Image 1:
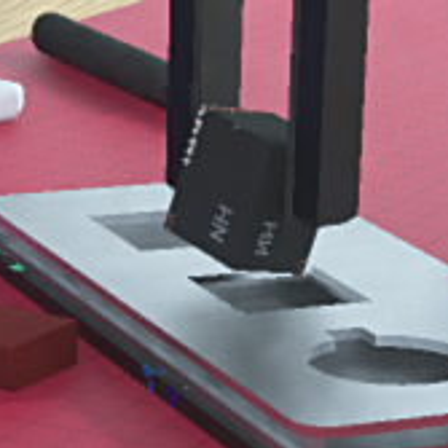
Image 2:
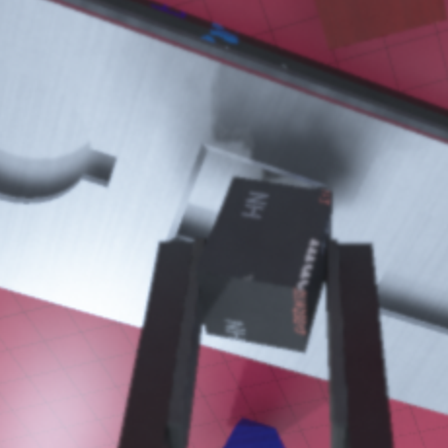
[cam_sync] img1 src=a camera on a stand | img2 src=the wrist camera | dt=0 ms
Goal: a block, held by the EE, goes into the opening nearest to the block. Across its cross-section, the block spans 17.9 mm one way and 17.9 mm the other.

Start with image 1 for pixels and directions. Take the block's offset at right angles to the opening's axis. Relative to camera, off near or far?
Far
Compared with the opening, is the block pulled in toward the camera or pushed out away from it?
Pushed out
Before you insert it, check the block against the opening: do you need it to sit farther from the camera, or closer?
Closer
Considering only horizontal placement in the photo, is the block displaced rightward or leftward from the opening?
It's displaced leftward.
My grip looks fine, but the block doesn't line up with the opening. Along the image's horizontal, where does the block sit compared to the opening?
To the left of it.
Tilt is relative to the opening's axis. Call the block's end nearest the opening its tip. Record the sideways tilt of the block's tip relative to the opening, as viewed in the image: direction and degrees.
Left, 17°
